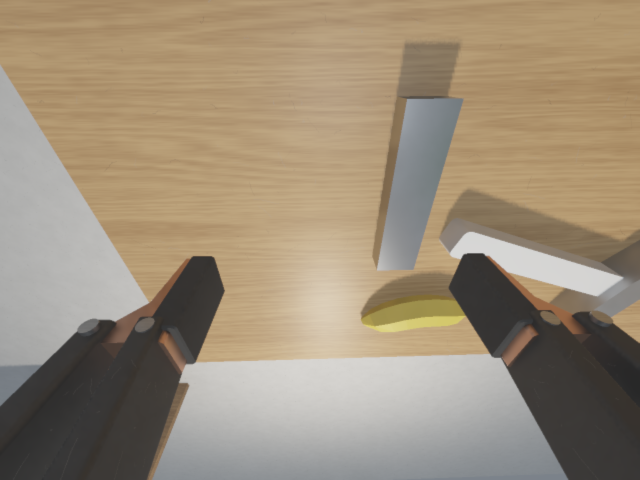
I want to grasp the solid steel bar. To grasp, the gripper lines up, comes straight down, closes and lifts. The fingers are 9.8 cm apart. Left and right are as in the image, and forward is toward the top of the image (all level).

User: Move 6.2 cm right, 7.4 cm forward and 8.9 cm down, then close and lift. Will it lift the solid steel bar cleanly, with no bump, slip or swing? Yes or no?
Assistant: No

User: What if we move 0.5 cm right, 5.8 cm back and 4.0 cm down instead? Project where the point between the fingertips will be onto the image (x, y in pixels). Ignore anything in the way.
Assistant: (336, 294)

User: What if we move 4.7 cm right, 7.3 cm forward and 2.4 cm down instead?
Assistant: (483, 57)
